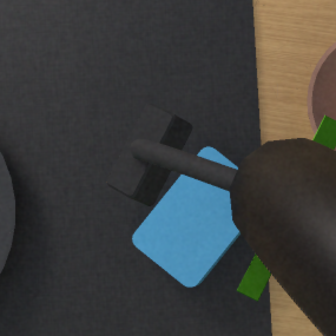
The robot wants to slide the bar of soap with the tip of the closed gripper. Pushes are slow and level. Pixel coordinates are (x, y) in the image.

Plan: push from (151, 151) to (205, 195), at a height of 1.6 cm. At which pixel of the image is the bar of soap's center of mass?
(201, 217)

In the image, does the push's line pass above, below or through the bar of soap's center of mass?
Above it

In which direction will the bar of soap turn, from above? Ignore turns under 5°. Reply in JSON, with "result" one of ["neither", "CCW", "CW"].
{"result": "CW"}
